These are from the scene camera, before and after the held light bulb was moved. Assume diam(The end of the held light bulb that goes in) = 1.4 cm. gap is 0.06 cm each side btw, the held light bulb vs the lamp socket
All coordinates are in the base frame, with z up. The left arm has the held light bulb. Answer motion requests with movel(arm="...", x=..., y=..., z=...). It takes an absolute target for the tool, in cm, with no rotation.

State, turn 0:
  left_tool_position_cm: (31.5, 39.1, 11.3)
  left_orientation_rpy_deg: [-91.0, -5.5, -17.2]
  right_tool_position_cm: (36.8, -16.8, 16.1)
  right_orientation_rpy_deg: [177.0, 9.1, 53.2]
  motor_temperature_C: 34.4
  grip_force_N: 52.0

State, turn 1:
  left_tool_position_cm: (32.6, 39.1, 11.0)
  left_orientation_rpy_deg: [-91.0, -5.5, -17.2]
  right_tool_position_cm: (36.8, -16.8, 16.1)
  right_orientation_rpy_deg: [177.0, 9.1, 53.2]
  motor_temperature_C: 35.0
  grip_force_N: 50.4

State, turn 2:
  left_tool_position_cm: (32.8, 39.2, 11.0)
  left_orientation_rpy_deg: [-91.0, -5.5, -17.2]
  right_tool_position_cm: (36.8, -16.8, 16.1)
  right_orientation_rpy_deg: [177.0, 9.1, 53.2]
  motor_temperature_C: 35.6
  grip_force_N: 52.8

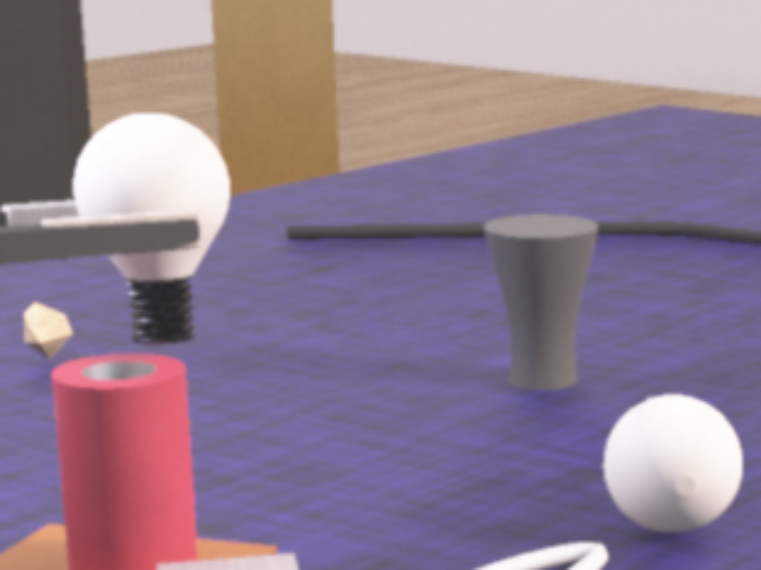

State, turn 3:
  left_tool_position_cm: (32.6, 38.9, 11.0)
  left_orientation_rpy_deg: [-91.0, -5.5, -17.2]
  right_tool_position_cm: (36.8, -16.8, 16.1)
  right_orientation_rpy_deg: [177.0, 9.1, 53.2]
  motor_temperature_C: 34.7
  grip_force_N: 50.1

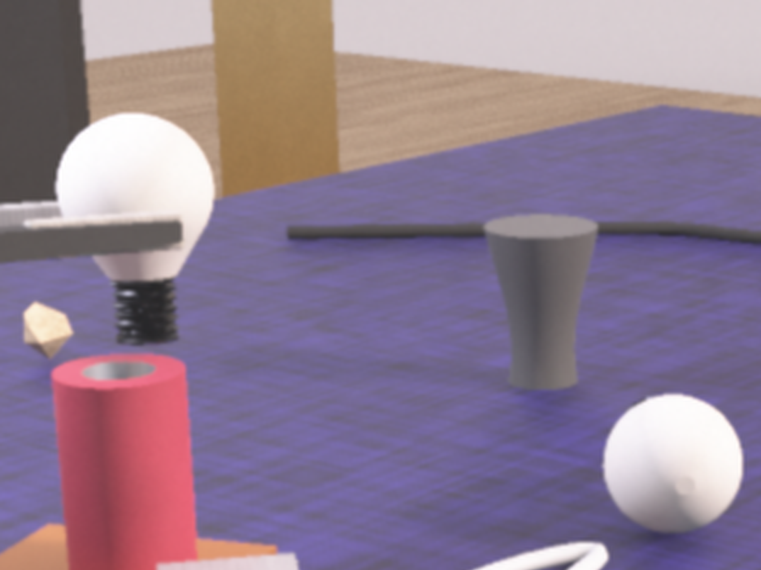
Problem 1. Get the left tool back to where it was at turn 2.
movel(arm="left", x=32.8, y=39.2, z=11.0)

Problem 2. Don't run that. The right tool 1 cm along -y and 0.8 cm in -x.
movel(arm="right", x=36.0, y=-17.8, z=16.1)
